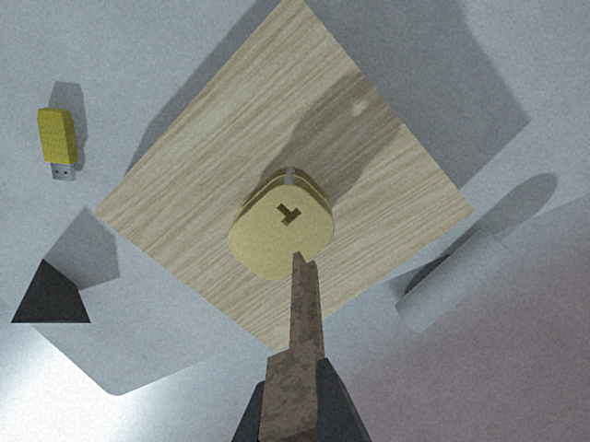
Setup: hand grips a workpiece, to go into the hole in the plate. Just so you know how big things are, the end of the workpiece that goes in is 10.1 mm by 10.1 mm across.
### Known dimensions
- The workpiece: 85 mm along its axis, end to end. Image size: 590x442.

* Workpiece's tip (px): (301, 260)
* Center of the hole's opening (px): (286, 212)
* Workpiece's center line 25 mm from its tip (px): (301, 294)
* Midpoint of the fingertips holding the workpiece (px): (300, 379)
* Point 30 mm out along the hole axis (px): (283, 242)
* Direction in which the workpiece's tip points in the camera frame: [0.00, -0.39, 0.92]
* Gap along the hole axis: 30.7 mm
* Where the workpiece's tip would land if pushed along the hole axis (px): (301, 228)
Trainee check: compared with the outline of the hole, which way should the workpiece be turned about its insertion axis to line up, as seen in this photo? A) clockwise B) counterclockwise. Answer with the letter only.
B
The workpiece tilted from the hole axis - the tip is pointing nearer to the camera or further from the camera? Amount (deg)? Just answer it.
2.8° further
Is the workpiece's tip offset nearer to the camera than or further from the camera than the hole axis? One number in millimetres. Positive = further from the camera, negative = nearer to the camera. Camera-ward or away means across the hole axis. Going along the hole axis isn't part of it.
8.1
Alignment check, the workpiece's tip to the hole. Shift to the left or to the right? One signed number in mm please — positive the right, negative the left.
-7.9
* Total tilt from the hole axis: 2.8°
